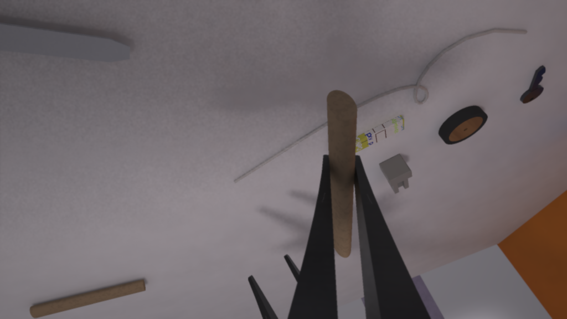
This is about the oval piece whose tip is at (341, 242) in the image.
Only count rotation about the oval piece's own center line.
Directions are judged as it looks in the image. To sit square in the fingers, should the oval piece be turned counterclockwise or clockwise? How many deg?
clockwise, 14°
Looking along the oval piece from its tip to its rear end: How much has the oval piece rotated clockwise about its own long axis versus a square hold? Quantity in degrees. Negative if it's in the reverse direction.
14
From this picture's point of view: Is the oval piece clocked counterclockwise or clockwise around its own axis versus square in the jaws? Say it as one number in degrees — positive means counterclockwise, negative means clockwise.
14
